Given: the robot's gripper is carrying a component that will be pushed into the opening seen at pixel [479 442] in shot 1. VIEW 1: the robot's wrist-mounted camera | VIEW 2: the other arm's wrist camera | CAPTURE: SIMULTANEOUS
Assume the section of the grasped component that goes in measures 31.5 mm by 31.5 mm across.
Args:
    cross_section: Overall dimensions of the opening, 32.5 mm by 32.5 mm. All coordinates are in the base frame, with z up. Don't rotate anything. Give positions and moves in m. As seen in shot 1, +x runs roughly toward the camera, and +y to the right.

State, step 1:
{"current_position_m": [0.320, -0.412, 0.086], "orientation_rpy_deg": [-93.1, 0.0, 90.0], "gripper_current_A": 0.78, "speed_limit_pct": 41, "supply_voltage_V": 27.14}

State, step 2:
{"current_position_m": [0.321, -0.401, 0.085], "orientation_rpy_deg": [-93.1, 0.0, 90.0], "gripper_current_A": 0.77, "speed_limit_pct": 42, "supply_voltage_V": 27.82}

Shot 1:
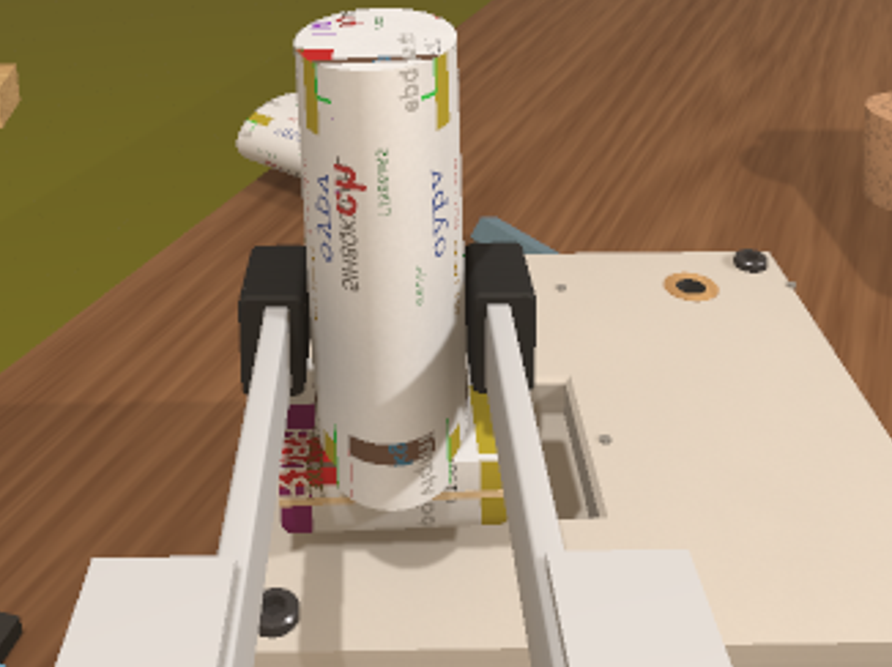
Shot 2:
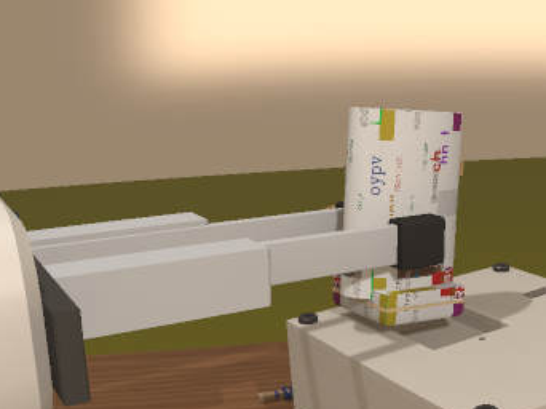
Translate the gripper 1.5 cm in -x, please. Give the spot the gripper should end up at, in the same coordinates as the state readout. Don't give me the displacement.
[0.306, -0.401, 0.085]
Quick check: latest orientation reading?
[-93.1, 0.0, 90.0]
